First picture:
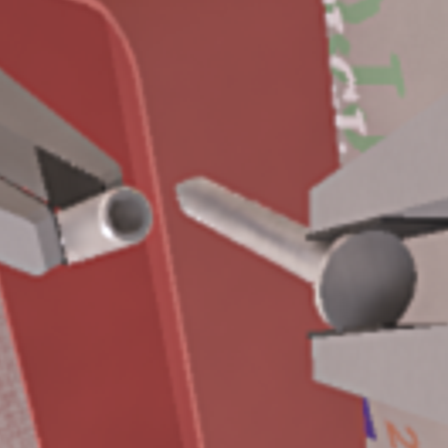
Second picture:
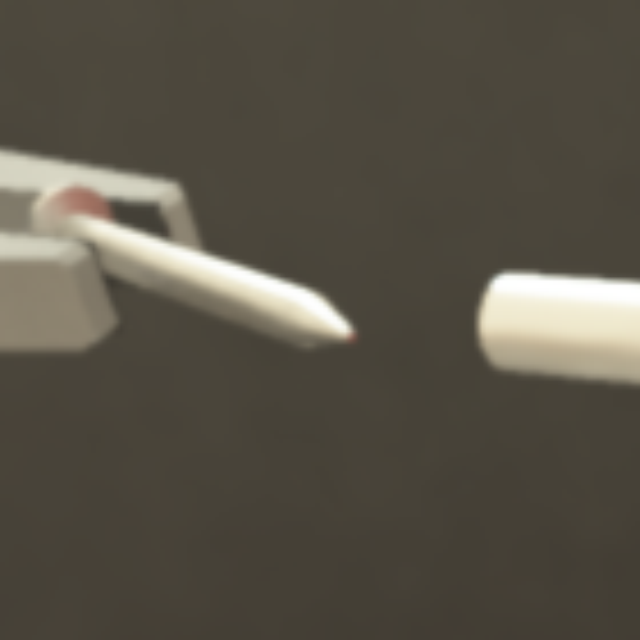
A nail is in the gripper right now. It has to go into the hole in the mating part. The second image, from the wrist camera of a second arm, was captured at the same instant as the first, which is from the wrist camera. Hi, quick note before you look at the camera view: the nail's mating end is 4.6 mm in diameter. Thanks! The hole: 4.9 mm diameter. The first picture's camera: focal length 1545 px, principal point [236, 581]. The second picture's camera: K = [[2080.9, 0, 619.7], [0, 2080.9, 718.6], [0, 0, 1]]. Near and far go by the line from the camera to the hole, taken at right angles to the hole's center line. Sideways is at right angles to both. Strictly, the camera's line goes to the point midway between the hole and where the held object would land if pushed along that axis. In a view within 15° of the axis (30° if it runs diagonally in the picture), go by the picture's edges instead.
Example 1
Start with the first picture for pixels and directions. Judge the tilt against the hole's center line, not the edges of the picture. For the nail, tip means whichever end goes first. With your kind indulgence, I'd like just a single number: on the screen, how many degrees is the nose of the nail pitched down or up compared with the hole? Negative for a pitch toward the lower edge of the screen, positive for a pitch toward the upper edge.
+16°
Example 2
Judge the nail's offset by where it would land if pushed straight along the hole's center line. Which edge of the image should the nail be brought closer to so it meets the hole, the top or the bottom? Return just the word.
bottom
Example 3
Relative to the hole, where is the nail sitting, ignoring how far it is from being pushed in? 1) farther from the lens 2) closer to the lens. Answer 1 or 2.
1
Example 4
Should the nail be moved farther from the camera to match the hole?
No
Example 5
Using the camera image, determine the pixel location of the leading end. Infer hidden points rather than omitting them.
[178, 187]
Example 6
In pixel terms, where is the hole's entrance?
[126, 215]
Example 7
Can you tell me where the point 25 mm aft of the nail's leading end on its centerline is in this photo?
[257, 228]
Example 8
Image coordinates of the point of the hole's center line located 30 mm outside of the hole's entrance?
[210, 185]
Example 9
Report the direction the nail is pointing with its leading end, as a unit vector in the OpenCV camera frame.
[-0.37, -0.39, 0.84]
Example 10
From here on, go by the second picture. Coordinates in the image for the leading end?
[351, 336]
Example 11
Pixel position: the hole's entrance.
[505, 322]
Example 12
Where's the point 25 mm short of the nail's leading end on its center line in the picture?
[202, 282]
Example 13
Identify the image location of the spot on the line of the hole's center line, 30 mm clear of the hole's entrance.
[229, 298]
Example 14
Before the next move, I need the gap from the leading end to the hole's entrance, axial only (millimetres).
15
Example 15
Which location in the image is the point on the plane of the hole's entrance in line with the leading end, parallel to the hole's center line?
[497, 350]
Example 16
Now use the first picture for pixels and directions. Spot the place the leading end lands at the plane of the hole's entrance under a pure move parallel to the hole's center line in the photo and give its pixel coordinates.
[137, 202]
